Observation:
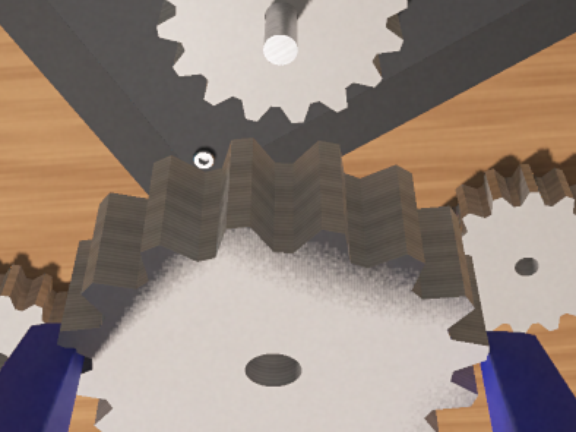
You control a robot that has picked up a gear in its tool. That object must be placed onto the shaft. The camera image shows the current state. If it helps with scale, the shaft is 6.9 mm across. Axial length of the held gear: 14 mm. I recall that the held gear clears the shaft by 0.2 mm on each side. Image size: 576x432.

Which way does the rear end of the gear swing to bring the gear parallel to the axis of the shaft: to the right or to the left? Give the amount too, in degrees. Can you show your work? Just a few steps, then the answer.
Leading end at (274, 279)
10 mm back along its center line: (273, 343)
If it were straight, that would be at (272, 334)
The difference has a component of 1.0 px to the right
At about 7.82 px/mm, that's 1.0 / 7.82 = 0.1 mm
Its rear end leans asin(0.1 / 10) = 1° that way, so its leading end points to the left
So: 1° left
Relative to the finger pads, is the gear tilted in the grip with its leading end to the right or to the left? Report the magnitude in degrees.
1° left
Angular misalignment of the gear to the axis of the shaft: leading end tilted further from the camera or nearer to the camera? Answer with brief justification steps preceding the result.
If it were straight, the gear would be seen about 42° from end-on
It's seen about 52° from end-on
Its rear end leans 52 - 42 = 10° further from the camera, so its leading end points nearer to the camera
So: nearer
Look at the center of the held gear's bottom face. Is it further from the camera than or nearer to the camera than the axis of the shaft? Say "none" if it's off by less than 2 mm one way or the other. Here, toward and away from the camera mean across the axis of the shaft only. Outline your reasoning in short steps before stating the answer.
Leading end at (274, 279), shaft at (280, 50)
Gap along the axis ≈ 67.5 mm
Pushed straight on, it lands at (280, 44)
Its miss has a component of 6.1 px nearer to the camera
Scale that way ≈ 4.41 px/mm
Offset = 6.1 / 4.41 = 1.4 mm
So: none
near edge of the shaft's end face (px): (280, 34)
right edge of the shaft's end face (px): (297, 50)
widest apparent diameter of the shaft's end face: 34 px
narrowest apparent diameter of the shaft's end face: 30 px
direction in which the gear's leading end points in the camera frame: [0.00, -0.59, 0.81]
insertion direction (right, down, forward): [0.00, -0.43, 0.90]
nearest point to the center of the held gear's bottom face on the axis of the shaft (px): (274, 287)
